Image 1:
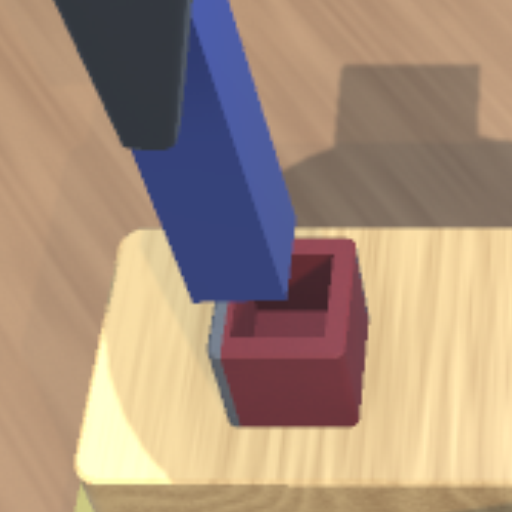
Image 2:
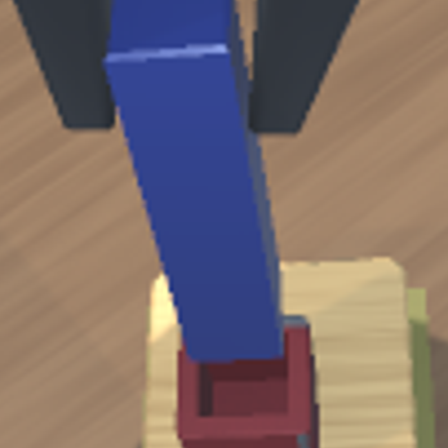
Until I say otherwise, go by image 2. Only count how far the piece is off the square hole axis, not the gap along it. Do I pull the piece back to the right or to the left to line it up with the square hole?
left

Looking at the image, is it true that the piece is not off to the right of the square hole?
No

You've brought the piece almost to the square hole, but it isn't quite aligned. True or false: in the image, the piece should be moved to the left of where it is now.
True

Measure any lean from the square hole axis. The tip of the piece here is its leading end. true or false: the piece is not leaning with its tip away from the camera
true

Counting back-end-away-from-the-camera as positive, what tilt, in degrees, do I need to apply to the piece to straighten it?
-2.7 degrees

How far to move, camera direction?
4.0 mm toward the camera.

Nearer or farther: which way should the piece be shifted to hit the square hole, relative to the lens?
Nearer

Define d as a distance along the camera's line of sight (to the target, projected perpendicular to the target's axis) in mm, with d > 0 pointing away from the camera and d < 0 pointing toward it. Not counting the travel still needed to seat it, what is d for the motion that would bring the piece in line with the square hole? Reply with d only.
-4.0
